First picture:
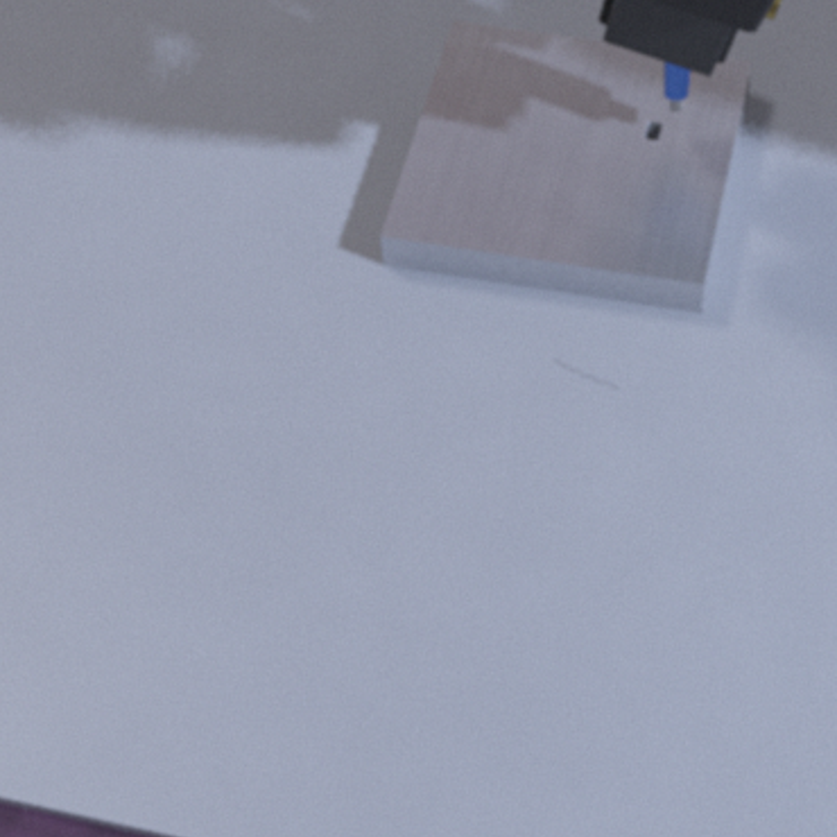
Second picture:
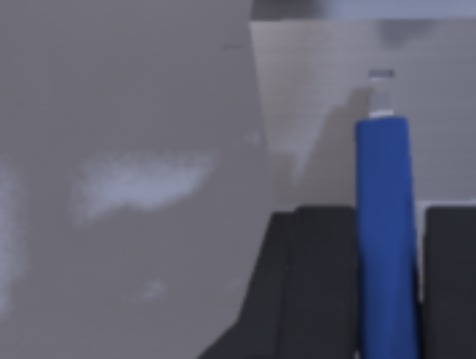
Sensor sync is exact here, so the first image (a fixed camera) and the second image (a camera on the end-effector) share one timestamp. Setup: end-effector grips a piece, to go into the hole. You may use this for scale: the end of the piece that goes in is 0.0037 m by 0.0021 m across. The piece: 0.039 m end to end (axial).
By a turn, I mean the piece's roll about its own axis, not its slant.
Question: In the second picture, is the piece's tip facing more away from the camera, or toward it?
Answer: away
